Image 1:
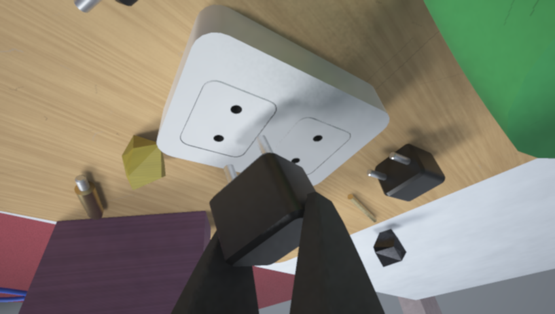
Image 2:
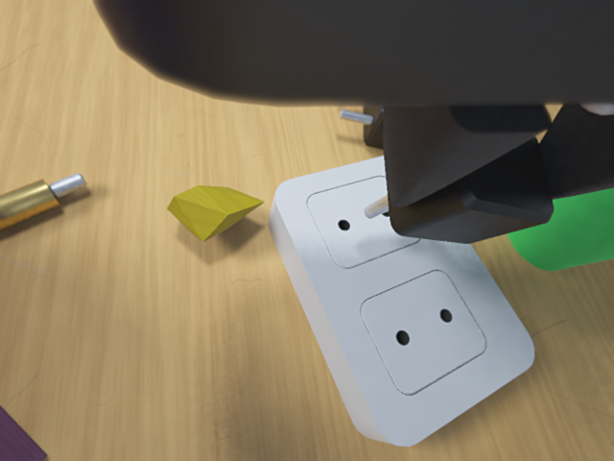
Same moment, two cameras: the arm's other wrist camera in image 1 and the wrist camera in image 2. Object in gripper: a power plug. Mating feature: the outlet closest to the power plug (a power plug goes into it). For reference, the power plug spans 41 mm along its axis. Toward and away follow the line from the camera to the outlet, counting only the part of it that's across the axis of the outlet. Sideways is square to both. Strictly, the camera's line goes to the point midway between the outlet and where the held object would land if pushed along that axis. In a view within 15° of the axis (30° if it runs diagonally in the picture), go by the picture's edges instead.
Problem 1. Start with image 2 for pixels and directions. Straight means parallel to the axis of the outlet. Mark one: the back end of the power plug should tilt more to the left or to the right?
left
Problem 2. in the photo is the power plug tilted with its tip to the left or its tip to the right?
left
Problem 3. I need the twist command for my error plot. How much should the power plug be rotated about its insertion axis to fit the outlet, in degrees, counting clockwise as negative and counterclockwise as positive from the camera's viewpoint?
20°
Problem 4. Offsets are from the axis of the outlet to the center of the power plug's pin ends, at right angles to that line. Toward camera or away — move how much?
3 mm away from the camera.
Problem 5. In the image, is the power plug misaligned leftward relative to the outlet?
No
